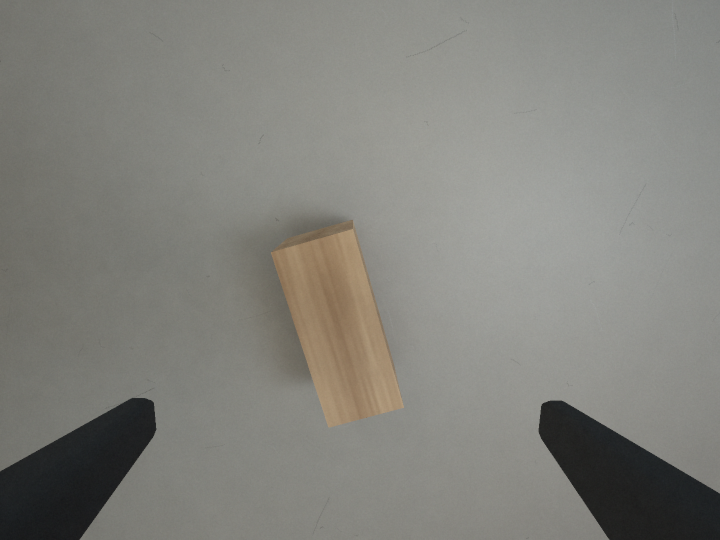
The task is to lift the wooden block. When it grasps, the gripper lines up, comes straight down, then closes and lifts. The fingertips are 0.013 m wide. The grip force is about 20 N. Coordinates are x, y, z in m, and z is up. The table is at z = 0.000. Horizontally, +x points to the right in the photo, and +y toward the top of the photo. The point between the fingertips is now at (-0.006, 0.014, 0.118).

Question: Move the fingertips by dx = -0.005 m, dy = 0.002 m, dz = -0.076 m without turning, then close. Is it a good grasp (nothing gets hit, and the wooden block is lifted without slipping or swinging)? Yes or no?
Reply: Yes

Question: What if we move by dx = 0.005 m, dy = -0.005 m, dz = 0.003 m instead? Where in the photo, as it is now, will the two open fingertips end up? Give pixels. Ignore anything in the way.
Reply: (170, 438) and (559, 440)

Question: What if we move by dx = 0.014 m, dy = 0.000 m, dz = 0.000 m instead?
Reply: (203, 416) and (586, 418)

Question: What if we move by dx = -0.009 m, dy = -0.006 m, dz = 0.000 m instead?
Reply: (126, 437) and (508, 439)

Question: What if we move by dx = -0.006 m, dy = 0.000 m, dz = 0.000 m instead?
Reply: (134, 416) and (519, 418)
